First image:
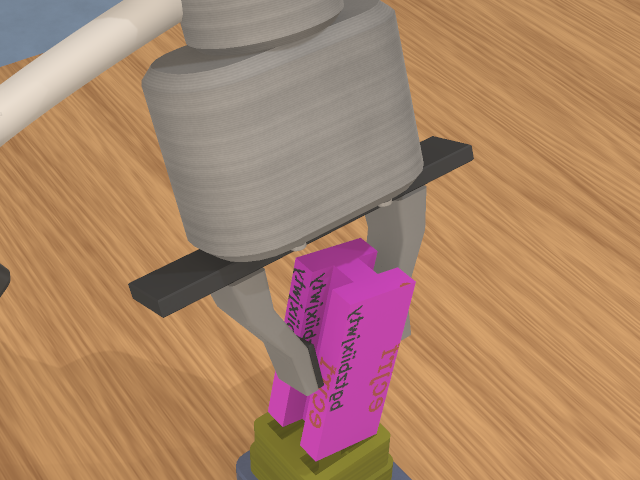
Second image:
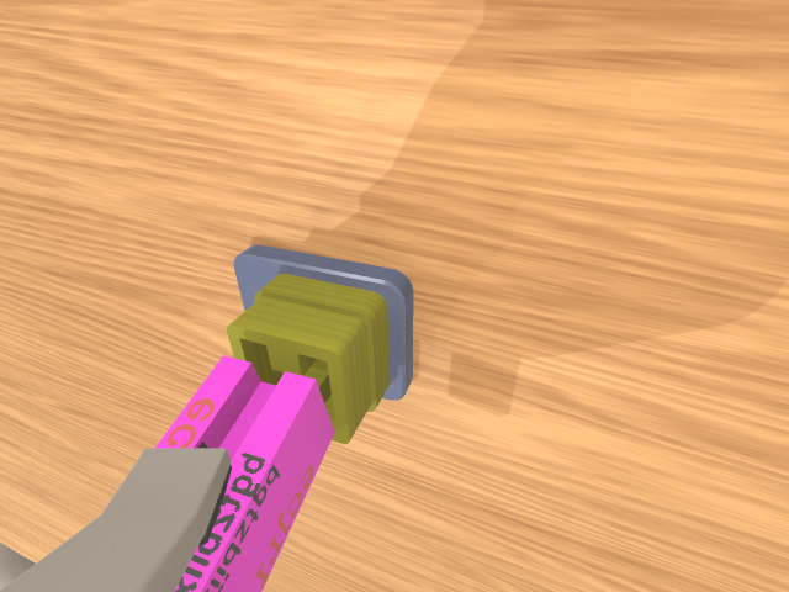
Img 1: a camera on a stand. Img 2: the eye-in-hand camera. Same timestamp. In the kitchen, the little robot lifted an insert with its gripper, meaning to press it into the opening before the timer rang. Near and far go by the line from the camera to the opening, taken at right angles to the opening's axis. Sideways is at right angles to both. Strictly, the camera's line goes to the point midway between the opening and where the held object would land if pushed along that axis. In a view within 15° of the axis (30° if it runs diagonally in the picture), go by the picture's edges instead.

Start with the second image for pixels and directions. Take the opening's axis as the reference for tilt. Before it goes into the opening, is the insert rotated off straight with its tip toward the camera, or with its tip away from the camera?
It's rotated with its tip toward the camera.
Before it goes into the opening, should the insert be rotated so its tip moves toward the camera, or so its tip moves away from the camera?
It should be rotated so its tip moves away from the camera.
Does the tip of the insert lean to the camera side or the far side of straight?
It leans to the camera side, by 9.2°.
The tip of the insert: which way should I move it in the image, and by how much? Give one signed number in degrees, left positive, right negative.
-9.0°
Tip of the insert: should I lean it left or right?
Right.
